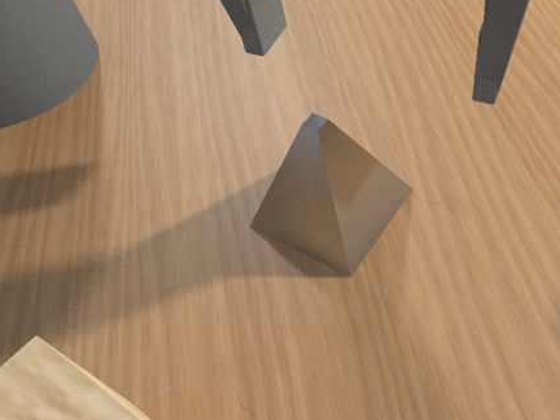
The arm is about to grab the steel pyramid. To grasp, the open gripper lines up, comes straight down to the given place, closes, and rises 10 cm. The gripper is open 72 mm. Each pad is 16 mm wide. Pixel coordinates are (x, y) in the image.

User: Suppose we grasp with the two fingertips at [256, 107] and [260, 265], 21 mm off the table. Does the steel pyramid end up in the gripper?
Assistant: No
